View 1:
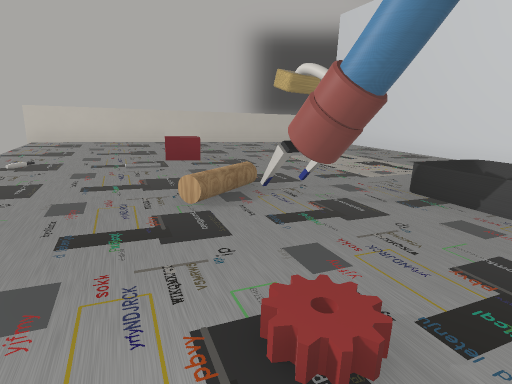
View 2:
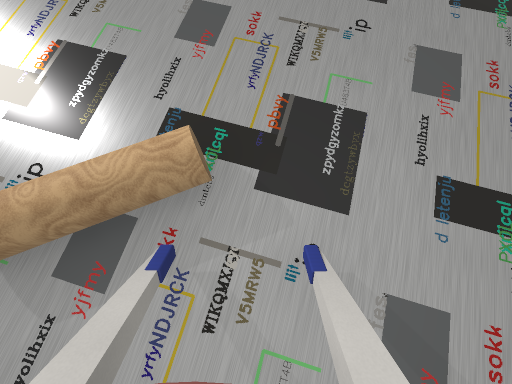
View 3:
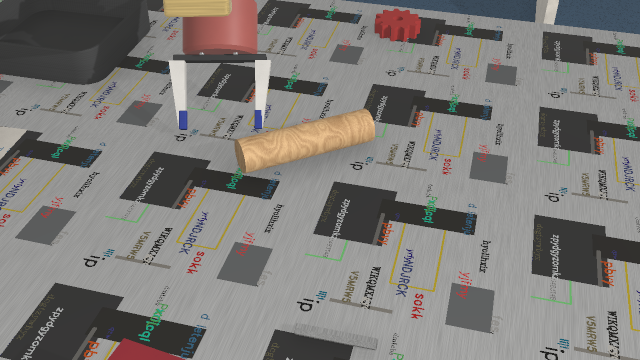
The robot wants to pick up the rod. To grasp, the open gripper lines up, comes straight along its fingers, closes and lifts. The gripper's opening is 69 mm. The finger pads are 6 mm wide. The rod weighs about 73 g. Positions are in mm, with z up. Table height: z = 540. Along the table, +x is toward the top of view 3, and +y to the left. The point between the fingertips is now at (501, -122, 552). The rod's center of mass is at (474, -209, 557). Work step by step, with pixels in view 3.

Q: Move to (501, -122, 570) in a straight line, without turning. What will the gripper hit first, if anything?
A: Path of the gripper's tip: (221, 129) to (219, 113)
Height above the table: 12 mm to 30 mm
Nothing is in the way.
Answer: Nothing
